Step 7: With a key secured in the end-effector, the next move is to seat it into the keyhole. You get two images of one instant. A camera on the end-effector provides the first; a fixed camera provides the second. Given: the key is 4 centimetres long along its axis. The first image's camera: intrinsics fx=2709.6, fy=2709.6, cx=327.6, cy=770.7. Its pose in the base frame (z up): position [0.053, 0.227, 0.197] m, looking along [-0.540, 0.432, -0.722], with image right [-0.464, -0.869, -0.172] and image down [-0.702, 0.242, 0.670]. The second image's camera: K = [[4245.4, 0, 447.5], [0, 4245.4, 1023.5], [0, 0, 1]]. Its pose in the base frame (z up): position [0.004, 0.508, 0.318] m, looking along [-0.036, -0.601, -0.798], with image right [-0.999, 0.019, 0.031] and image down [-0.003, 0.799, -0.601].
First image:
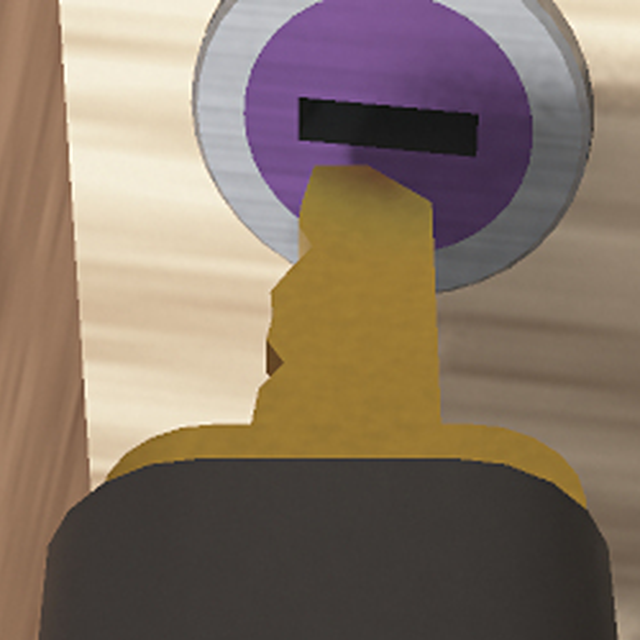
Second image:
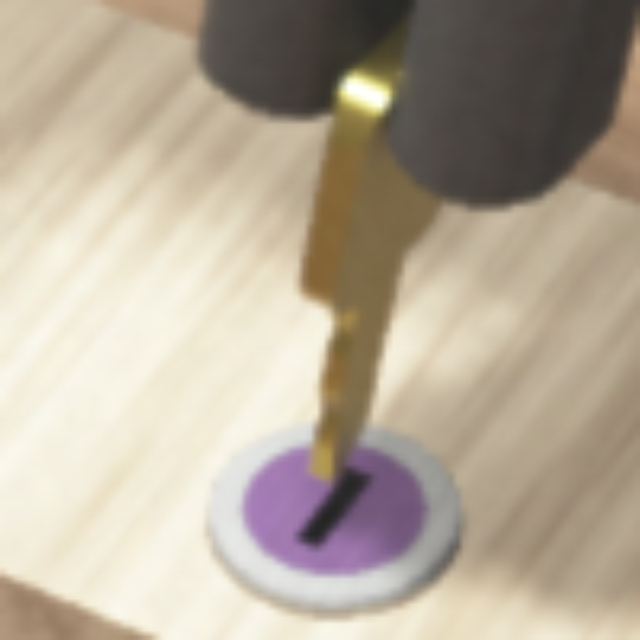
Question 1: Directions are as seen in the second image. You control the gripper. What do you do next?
Tilt the key's rear end 9 degrees left and 7 degrees closer to the camera, pivoting on its tip. Move the key 0.6 mm right and 1.3 mm farther from the camera. Then slide it straight in.
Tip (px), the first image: [340, 182]
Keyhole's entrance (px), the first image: [387, 126]
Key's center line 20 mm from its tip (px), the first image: [342, 455]
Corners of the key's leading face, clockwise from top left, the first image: [314, 165], [367, 165], [367, 198], [314, 198]
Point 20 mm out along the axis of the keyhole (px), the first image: [317, 349]
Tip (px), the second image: [327, 470]
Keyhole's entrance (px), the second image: [334, 508]
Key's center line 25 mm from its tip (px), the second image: [383, 205]
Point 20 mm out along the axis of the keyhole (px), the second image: [336, 320]
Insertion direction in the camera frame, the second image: [-0.03, 0.60, 0.80]
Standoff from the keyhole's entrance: 5.5 mm
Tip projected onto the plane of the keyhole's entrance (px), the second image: [326, 520]
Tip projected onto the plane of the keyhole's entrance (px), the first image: [359, 125]

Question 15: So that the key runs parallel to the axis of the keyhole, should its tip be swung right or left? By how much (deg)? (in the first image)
Right, 11 degrees

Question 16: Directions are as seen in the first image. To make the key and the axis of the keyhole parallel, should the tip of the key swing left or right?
Right
